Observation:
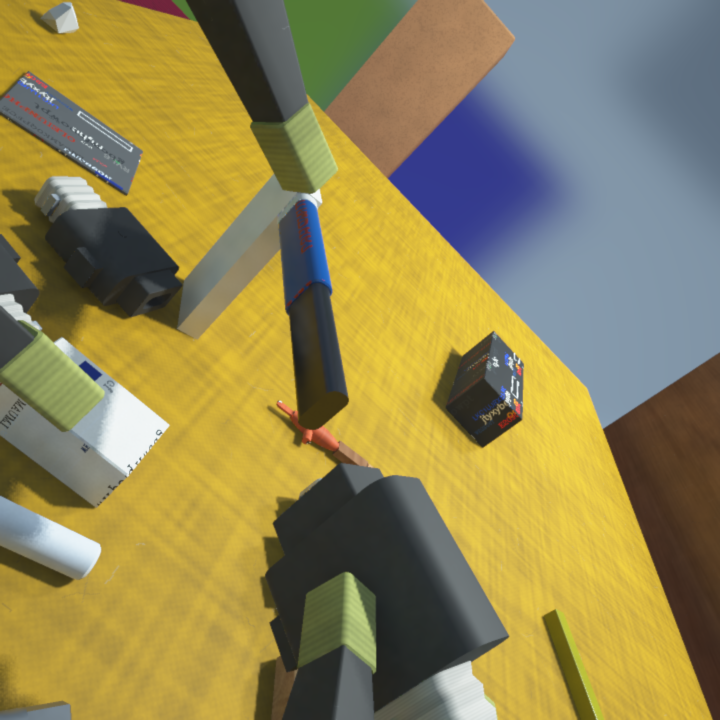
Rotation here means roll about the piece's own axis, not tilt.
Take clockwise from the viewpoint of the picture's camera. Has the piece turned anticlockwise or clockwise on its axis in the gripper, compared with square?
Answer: anticlockwise

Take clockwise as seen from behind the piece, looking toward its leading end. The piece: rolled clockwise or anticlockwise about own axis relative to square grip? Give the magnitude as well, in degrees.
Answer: anticlockwise, 10 deg

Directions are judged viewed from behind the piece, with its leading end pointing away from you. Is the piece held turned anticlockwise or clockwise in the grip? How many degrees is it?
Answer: anticlockwise, 10 deg
